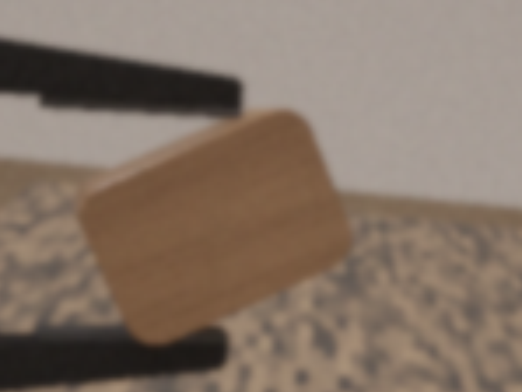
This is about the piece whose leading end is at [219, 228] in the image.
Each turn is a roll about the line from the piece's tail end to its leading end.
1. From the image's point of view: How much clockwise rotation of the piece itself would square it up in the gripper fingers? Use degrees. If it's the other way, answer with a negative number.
26.0

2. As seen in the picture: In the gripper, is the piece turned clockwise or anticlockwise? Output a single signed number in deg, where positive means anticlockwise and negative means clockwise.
26.0
